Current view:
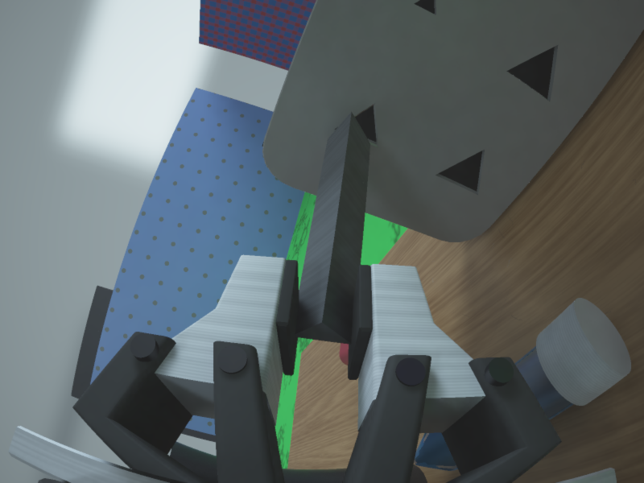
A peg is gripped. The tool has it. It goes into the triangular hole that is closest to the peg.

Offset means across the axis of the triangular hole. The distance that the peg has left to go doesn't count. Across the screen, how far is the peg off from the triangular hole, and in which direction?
3.8 mm to the left
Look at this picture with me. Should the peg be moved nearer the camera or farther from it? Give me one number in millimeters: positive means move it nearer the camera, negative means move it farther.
+0.7 mm
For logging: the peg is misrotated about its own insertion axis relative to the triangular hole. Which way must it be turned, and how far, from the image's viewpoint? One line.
clockwise 19 degrees
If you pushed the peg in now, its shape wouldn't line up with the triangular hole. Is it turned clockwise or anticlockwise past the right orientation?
It's turned anticlockwise past it.
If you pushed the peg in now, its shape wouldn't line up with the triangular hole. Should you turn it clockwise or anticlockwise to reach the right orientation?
Turn it clockwise.
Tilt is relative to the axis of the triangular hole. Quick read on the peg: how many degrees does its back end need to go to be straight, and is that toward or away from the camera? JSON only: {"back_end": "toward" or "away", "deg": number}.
{"back_end": "toward", "deg": 11}
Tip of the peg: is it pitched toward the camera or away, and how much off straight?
Toward, 11°
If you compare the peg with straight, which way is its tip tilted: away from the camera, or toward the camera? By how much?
Toward the camera, 11 degrees
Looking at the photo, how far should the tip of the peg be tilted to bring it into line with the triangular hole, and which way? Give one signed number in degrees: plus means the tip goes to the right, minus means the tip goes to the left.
-5°
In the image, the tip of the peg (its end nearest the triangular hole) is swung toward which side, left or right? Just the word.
right
